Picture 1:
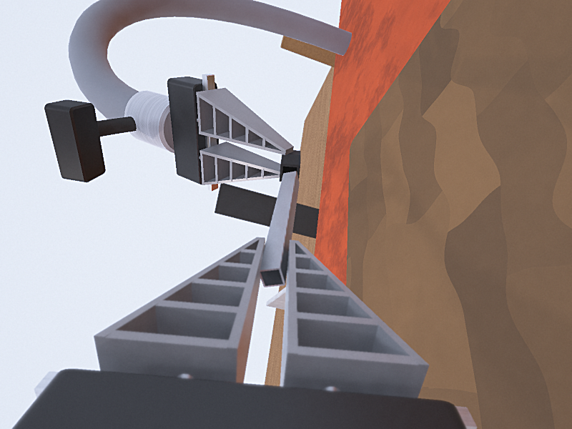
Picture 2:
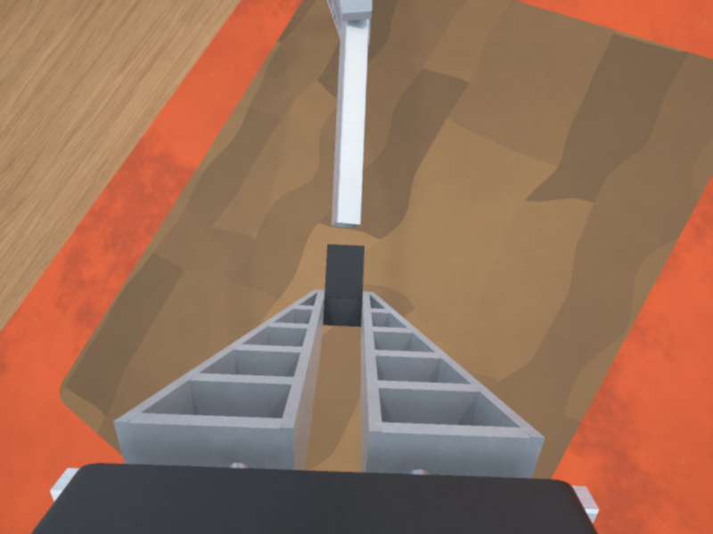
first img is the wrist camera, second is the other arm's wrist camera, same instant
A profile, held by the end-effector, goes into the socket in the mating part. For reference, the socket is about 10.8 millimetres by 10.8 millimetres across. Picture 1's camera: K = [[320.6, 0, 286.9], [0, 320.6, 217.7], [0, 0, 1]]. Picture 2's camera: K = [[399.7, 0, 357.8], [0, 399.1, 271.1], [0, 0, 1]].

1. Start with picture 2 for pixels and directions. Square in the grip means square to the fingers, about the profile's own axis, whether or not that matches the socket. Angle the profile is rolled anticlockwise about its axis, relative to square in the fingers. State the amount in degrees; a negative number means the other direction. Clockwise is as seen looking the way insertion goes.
18

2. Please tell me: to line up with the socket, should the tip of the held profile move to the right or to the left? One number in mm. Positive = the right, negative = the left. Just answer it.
1

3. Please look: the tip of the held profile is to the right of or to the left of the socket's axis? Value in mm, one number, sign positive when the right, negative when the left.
-1

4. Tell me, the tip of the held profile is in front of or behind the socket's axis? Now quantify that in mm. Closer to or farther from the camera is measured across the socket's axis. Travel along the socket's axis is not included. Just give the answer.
behind, 2 mm

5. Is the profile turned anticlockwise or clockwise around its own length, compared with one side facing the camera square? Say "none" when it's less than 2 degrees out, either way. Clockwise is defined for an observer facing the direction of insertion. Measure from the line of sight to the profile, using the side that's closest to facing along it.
anticlockwise

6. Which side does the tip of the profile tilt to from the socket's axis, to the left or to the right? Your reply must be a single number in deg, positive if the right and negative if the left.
0

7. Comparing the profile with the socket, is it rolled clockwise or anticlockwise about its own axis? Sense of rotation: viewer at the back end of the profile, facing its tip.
anticlockwise

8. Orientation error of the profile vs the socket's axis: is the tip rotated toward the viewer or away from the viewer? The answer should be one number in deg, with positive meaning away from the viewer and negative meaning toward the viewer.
3

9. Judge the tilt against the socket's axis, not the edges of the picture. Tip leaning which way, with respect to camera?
Away from the camera.
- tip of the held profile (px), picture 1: (291, 178)
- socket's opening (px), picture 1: (289, 173)
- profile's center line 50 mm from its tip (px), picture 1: (284, 213)
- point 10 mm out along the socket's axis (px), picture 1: (289, 179)
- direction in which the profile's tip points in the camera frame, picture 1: [0.09, -0.51, 0.85]
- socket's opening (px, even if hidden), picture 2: (346, 247)
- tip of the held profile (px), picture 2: (345, 225)
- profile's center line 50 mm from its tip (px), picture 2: (350, 108)
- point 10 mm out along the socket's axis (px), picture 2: (347, 223)
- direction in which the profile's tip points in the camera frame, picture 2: [-0.04, 1.00, -0.06]
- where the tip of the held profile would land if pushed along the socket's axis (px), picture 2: (344, 248)
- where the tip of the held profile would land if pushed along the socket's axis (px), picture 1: (291, 173)

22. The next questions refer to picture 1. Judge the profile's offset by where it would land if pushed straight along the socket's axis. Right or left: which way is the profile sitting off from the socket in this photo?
right

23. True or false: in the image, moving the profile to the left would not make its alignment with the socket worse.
True
